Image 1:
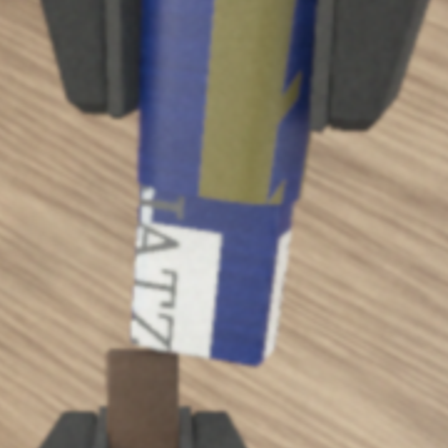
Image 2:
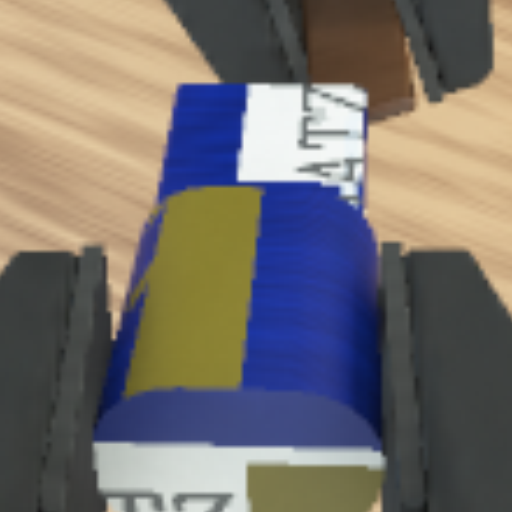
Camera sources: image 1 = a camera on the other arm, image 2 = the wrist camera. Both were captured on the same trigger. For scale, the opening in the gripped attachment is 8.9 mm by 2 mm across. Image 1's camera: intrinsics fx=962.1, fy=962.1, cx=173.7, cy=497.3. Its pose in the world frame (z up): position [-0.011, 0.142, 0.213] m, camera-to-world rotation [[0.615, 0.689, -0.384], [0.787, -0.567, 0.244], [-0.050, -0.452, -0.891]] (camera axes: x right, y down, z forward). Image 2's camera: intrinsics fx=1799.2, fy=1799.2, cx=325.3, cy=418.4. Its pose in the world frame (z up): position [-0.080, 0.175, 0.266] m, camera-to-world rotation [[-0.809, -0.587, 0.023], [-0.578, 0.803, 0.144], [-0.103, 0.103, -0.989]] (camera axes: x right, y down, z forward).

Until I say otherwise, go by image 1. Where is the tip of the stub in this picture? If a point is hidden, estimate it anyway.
(142, 349)

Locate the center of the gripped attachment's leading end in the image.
(203, 346)

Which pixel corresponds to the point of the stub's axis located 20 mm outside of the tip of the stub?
(140, 160)

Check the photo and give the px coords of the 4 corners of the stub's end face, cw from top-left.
(106, 348), (178, 348), (179, 351), (105, 351)

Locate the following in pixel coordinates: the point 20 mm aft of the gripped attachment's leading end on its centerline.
(222, 154)

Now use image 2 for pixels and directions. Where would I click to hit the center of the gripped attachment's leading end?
(272, 126)

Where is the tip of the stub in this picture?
(365, 120)

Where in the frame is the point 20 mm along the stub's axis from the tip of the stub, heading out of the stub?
(389, 289)

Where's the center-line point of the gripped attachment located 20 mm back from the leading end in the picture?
(256, 285)

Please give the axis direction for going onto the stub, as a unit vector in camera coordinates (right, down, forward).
[-0.07, -0.71, 0.70]

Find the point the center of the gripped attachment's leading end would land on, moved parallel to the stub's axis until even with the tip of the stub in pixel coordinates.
(272, 118)

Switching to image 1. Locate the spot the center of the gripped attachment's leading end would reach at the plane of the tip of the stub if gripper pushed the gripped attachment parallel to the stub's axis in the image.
(203, 356)

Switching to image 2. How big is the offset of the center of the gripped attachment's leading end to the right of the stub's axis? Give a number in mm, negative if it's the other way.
-7

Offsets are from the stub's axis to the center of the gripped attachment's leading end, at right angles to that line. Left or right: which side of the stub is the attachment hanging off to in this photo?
left

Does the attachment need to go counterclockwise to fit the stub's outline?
Yes

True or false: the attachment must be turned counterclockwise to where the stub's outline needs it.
True

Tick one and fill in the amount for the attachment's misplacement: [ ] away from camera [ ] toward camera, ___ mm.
Toward camera, 1 mm

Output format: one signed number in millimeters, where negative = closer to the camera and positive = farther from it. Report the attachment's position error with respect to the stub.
-1

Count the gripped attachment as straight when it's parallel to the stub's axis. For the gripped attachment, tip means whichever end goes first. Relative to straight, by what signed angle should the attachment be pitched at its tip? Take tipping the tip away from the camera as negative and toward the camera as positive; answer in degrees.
+4°

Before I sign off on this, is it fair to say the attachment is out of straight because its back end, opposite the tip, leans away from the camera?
No

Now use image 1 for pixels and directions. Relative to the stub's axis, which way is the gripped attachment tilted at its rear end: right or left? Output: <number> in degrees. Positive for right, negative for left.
5
